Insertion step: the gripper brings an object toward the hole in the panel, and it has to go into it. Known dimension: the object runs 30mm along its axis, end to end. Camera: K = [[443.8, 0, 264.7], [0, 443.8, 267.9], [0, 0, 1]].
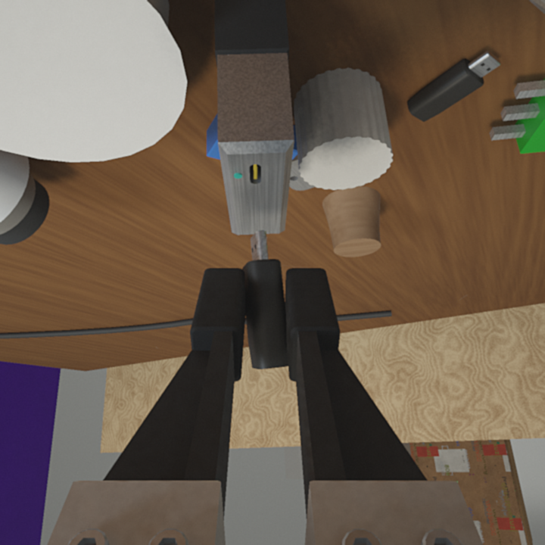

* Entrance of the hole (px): (255, 174)
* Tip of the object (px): (257, 234)
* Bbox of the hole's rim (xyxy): [249, 164, 261, 183]
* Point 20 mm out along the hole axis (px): (258, 250)
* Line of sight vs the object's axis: 77 deg
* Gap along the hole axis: 15.2 mm
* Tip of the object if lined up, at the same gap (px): (257, 231)
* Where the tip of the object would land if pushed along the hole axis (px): (255, 177)
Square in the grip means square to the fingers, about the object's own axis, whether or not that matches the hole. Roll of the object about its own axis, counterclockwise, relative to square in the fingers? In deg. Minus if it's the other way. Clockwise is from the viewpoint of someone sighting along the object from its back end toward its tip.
-13
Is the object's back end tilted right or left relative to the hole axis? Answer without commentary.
Right
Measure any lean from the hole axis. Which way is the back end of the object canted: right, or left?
It's canted right.
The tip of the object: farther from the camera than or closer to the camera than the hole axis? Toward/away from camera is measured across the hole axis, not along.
Farther
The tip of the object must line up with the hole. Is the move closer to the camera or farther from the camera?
Closer
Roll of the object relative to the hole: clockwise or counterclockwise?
Clockwise
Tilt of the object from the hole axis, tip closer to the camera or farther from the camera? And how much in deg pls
Closer, 12 deg
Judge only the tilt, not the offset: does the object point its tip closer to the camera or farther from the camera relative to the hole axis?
Closer
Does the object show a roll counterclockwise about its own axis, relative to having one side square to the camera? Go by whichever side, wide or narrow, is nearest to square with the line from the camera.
No
